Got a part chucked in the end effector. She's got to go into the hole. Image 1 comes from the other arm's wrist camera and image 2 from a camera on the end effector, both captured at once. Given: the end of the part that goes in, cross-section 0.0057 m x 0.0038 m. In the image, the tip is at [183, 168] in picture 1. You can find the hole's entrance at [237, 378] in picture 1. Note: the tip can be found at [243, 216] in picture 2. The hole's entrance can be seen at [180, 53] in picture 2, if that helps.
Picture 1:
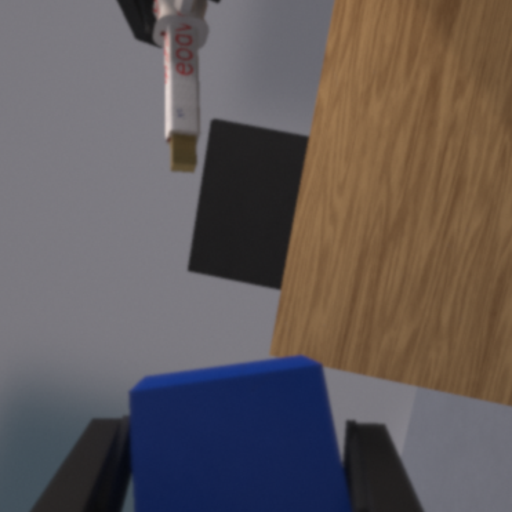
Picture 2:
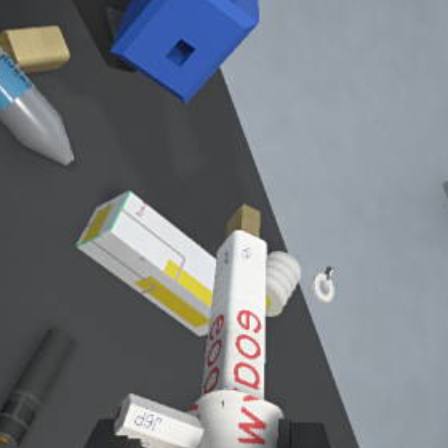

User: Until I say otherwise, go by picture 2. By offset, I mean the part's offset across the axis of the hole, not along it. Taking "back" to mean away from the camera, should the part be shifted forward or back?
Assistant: forward
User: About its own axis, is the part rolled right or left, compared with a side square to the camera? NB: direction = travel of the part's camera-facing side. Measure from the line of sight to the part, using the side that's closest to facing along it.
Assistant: Right
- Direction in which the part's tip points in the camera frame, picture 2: [-0.01, -0.57, 0.82]
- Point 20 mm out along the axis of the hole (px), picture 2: [172, 93]
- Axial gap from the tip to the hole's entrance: 52.7 mm
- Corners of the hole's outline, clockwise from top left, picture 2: [180, 38], [195, 49], [179, 67], [164, 57]
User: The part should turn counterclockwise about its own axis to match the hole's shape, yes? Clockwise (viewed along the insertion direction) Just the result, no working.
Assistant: No
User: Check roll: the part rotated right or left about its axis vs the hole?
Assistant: Left
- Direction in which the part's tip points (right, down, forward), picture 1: [0.10, 0.84, -0.54]
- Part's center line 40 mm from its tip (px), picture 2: [231, 405]
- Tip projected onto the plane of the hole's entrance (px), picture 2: [246, 84]
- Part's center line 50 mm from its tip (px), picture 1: [180, 14]
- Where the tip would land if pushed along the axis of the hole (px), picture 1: [208, 403]
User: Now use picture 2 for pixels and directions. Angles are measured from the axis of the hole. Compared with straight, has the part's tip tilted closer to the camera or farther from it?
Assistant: Closer to the camera.
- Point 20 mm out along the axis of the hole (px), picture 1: [222, 268]
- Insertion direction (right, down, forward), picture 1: [0.17, 0.85, -0.50]
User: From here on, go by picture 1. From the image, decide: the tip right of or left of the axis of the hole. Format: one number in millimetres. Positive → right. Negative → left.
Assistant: -5.6
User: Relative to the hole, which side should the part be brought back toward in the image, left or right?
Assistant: Right
